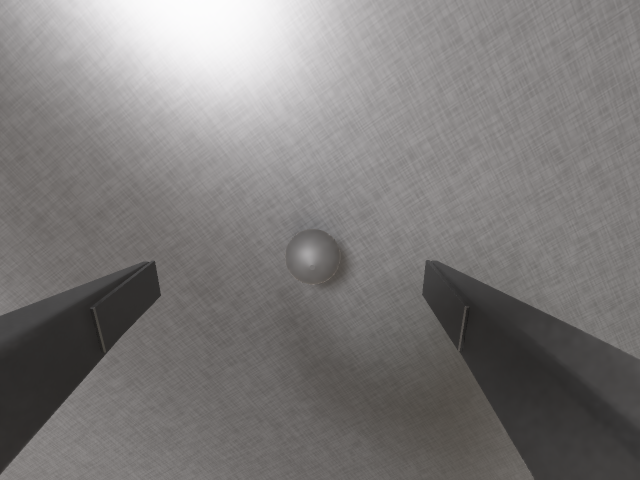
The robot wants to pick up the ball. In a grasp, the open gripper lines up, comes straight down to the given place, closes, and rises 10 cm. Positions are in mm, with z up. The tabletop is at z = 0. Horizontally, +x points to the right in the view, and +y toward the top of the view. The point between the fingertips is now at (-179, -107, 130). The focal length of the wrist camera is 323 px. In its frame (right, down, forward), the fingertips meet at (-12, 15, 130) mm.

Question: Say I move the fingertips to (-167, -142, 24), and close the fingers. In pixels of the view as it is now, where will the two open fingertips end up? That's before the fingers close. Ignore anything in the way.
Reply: (248, 260) and (391, 260)

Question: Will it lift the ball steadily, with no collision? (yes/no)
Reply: yes

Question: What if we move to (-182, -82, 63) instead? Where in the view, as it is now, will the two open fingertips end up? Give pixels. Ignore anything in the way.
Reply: (200, 188) and (386, 188)
